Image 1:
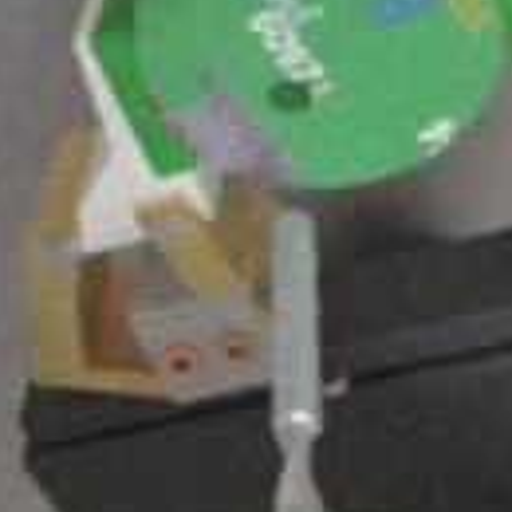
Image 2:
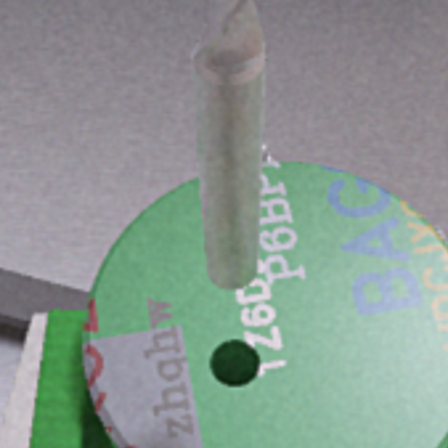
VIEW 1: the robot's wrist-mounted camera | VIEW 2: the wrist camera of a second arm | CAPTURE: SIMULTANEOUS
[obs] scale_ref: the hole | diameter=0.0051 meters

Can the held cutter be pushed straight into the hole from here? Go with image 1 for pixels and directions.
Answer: Yes. It's lined up and straight, so push it straight in.
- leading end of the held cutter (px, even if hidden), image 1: x=292, y=222
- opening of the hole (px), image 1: x=290, y=96
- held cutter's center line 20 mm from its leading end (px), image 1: x=296, y=374
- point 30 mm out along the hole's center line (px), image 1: x=294, y=292
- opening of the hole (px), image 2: x=235, y=363
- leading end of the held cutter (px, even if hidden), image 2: x=232, y=269
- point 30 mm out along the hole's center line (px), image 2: x=231, y=207
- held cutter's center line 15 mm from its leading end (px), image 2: x=230, y=165
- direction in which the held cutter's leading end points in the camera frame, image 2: [-0.07, 0.48, 0.87]
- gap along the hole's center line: 20 mm
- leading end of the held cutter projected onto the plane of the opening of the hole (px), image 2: x=235, y=363
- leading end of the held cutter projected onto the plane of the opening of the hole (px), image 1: x=290, y=96
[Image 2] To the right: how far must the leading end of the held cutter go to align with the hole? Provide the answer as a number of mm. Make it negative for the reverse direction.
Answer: 0
